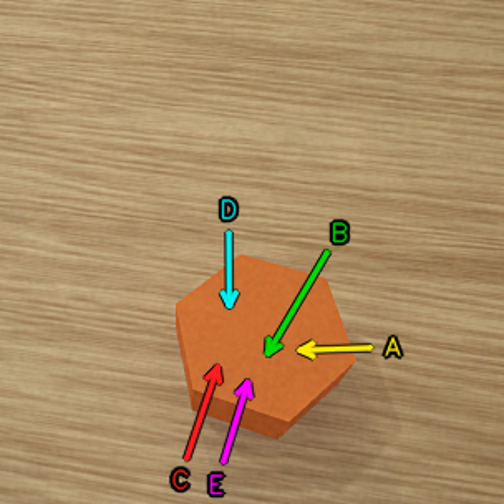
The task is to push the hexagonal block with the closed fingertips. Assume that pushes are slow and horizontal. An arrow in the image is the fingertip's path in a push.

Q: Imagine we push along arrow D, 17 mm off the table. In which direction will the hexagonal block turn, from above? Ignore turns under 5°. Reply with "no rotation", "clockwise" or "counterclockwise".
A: counterclockwise
